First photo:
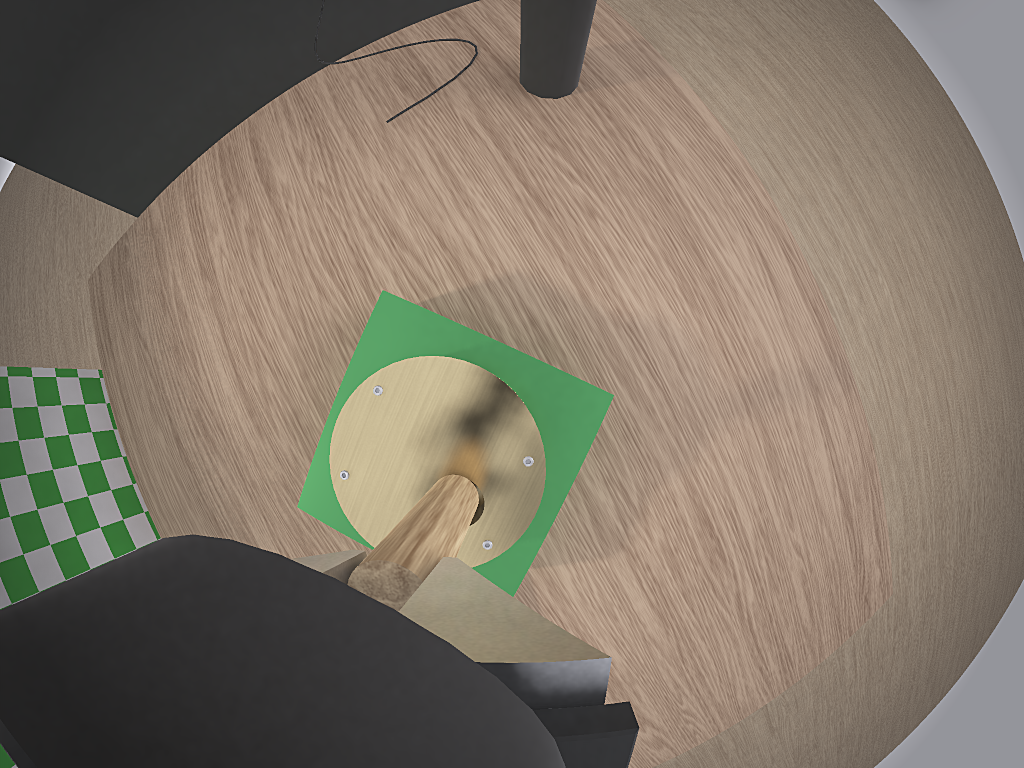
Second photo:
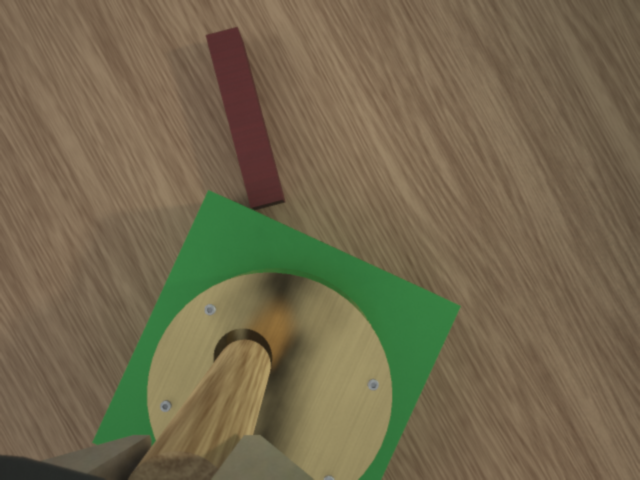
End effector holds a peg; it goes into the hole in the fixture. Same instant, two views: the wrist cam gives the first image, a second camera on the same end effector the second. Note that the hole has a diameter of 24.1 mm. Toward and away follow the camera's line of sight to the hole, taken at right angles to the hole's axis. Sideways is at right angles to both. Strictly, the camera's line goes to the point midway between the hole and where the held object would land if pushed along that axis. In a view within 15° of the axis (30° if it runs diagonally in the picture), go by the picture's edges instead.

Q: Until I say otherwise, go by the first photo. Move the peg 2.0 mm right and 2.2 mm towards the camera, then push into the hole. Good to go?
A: Not yet. That move goes the wrong way. Swing the peg's back end 2 degrees right, pivoting on its leading end. Shift the peg 2.0 mm right and 2.2 mm away from the camera. Then slide it straight in.
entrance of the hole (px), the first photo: (457, 503)
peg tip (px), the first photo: (454, 497)
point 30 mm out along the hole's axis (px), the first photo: (446, 526)
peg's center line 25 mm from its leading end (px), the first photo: (443, 516)
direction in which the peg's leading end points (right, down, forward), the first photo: [0.04, 0.00, 1.00]
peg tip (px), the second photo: (244, 365)
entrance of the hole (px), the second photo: (242, 357)
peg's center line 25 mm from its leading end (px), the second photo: (233, 387)
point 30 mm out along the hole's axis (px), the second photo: (225, 383)
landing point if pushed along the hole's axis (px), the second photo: (244, 364)
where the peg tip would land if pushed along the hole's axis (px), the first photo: (455, 497)
